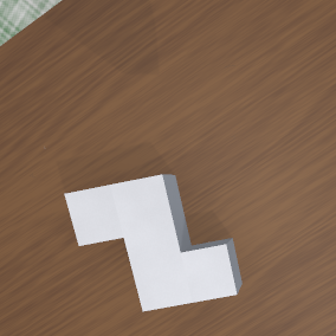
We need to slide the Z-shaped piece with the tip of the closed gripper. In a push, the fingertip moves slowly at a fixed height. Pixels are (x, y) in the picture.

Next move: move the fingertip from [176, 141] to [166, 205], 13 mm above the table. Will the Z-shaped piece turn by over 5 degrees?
No

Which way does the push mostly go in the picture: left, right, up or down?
down
